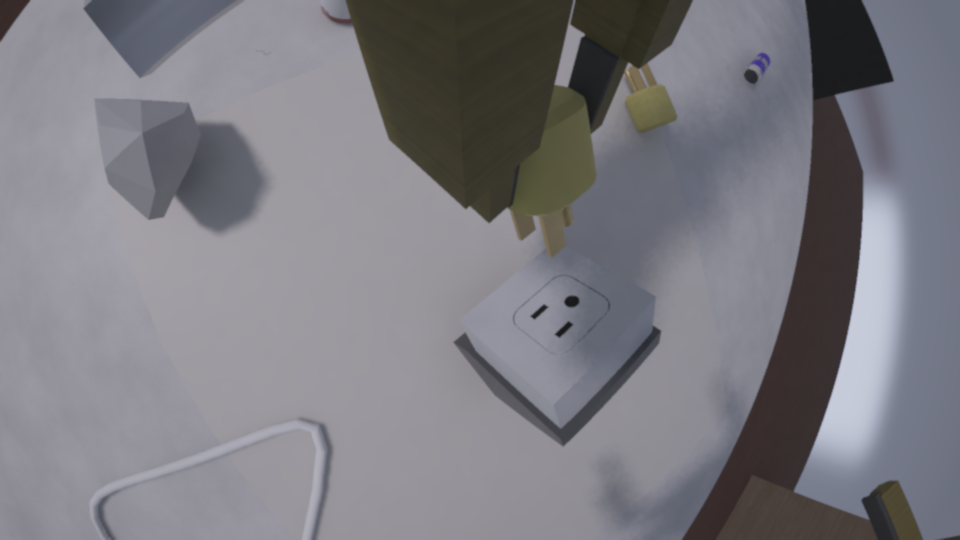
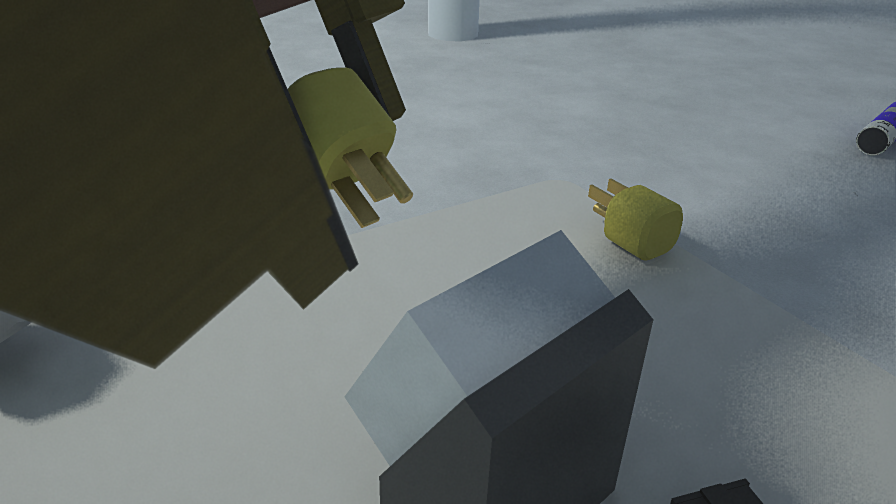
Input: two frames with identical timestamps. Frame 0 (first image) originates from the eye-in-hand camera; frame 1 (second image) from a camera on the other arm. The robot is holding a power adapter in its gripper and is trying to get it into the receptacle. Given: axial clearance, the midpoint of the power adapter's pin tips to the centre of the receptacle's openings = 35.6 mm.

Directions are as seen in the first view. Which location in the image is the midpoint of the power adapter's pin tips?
(553, 233)
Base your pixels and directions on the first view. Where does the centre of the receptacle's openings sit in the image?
(561, 311)
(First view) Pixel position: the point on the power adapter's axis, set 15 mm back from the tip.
(544, 193)
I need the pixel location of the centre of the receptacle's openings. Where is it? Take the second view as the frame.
(455, 310)
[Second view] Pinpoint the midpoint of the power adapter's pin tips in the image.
(391, 205)
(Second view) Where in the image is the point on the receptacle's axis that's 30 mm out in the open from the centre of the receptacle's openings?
(393, 224)
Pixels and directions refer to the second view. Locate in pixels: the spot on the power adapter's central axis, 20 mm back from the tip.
(353, 153)
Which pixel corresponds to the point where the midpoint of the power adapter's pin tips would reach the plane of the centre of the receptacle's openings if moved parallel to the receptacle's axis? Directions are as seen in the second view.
(464, 304)
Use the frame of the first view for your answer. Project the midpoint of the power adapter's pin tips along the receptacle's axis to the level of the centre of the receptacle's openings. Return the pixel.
(567, 305)
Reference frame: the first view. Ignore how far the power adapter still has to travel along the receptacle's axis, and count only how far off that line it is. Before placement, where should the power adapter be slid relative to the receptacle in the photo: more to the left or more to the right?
It should be slid more to the left.
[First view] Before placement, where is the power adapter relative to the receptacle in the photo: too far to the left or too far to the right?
It's too far to the right.
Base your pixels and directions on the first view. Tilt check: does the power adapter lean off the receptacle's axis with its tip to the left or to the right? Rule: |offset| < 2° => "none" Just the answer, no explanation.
none
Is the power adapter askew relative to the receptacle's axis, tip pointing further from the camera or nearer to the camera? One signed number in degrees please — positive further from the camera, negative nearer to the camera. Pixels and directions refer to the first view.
-0.2
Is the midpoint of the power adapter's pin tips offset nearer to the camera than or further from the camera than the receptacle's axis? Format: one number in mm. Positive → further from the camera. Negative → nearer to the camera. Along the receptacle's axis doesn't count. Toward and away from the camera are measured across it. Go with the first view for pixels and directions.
+2
